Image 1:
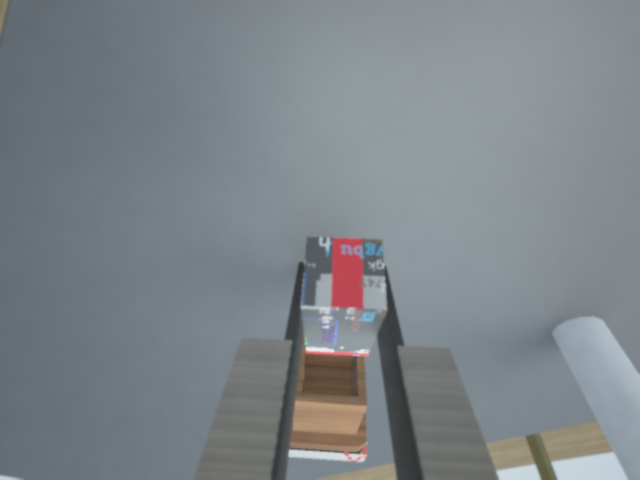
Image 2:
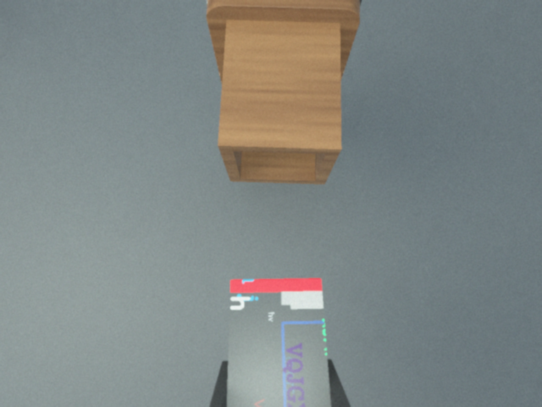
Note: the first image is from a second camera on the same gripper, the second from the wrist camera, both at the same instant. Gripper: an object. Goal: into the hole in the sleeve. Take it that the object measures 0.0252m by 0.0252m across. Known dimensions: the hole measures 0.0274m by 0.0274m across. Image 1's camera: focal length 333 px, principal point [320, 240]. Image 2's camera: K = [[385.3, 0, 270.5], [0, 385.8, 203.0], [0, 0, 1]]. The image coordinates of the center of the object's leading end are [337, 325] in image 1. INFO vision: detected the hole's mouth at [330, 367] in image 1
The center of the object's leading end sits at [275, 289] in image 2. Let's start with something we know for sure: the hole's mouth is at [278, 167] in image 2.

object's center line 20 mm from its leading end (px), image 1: [339, 307]
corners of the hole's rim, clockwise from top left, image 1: [306, 341], [356, 345], [358, 396], [302, 392]
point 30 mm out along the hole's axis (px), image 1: [336, 336]
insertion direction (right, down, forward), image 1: [-0.06, 0.73, 0.68]
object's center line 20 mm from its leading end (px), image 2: [276, 359]
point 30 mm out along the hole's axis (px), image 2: [275, 258]
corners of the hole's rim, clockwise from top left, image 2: [233, 151], [325, 154], [315, 181], [240, 178]
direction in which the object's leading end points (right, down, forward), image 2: [-0.02, -0.89, 0.45]
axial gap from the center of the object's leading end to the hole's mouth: 39.6 mm
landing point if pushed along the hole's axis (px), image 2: [278, 167]
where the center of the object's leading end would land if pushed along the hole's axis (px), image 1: [330, 367]

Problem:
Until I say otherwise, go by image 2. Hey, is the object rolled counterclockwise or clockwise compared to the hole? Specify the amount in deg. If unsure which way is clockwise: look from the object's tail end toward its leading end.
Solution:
0°

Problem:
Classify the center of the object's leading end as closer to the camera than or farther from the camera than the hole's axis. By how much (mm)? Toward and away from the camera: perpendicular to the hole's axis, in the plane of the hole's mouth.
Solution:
0.1 mm farther

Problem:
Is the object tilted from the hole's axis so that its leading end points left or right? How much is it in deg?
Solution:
3° left

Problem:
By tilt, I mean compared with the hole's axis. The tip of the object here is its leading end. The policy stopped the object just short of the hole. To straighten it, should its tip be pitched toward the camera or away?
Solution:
Its tip should be pitched toward the camera.
